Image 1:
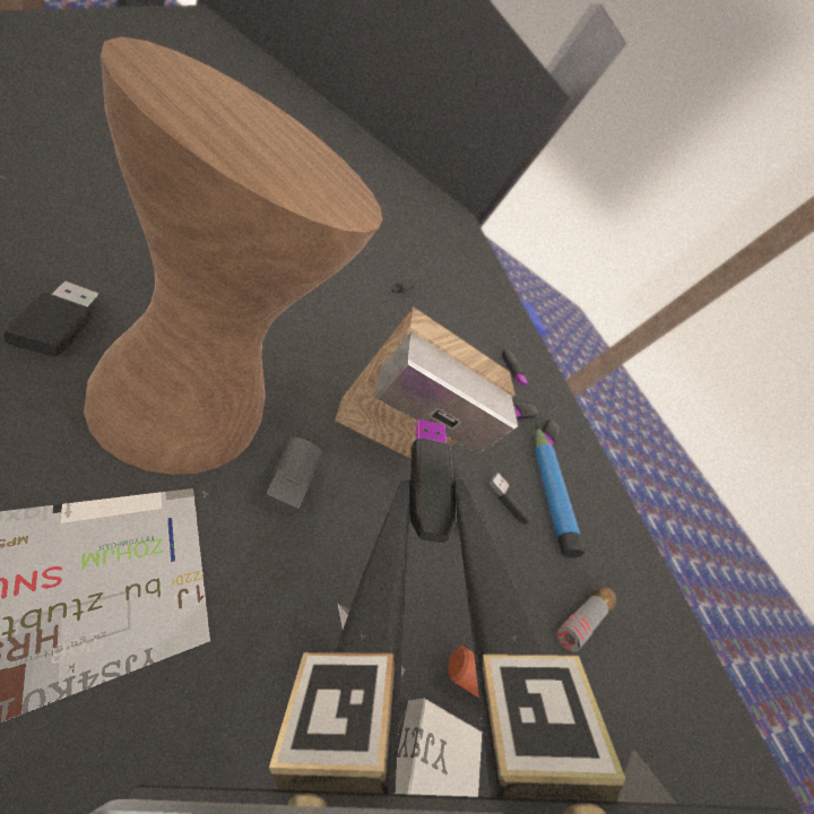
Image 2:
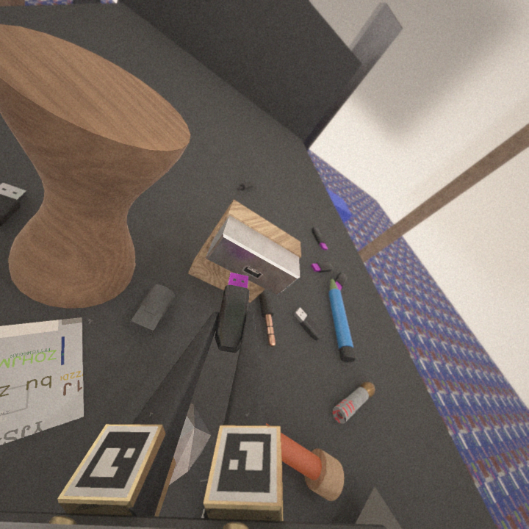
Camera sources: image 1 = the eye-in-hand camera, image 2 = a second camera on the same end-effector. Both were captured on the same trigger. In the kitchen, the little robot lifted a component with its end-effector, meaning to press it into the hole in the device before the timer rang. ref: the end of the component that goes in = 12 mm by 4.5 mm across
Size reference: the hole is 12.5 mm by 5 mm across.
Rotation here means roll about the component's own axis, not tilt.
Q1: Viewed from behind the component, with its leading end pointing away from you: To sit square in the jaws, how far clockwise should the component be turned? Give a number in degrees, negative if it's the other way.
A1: -20
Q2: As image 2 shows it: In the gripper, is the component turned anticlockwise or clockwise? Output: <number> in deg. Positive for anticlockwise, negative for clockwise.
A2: -20
